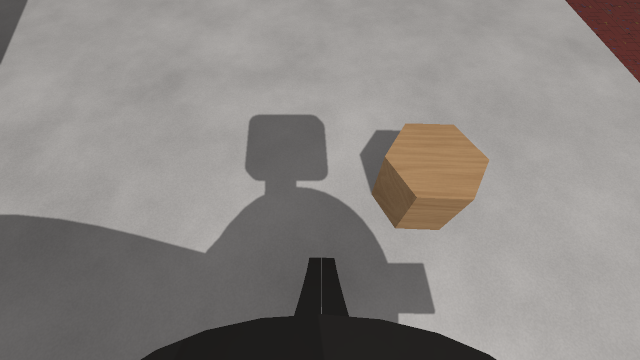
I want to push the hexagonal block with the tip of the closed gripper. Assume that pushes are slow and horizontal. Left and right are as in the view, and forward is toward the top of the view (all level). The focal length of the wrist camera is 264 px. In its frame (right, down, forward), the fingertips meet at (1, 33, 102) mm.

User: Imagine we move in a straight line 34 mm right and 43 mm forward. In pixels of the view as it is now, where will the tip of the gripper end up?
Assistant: (394, 170)

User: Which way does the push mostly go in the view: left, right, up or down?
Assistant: up

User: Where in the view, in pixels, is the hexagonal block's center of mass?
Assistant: (422, 179)

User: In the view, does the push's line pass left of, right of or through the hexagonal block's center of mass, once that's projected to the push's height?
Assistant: Left of it

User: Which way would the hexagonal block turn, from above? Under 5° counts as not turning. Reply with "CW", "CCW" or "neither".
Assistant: CW
